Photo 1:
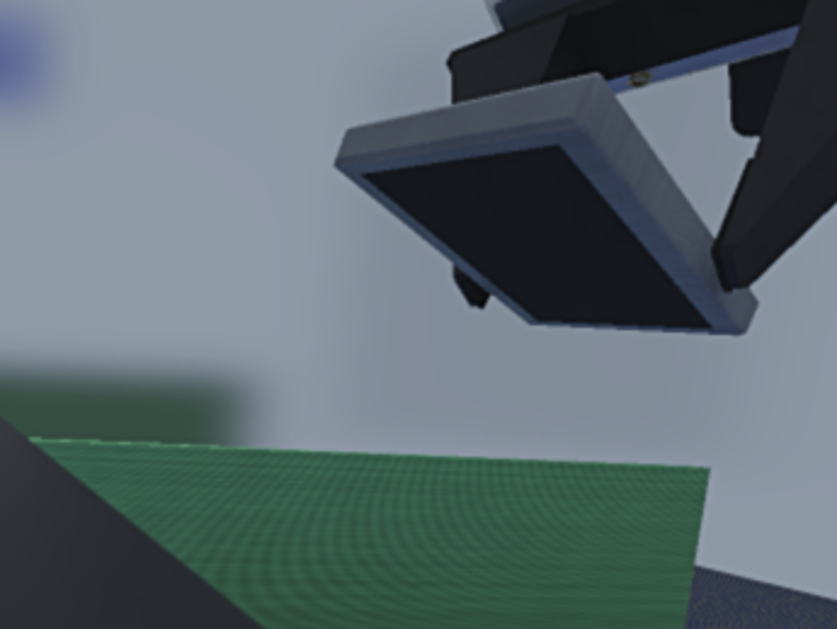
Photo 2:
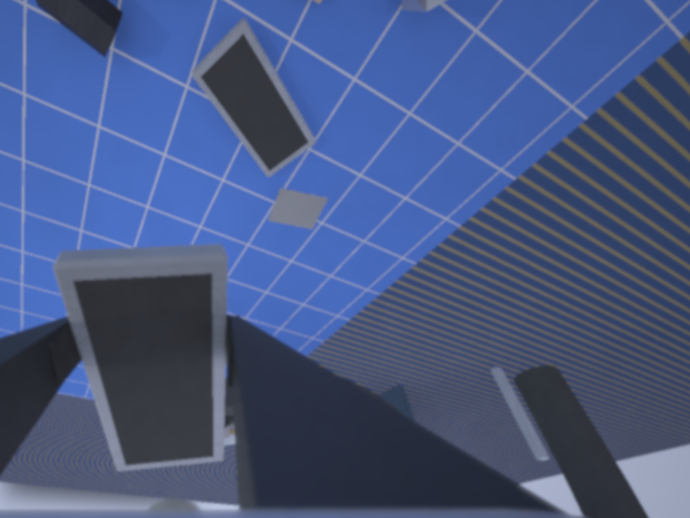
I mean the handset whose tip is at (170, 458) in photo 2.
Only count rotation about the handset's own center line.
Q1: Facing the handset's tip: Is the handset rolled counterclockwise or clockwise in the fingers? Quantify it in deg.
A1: Clockwise, 7 deg
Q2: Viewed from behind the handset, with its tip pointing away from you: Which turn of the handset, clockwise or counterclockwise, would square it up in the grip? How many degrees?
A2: Clockwise, 7 deg
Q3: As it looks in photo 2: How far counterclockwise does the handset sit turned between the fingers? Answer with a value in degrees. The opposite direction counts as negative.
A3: 7
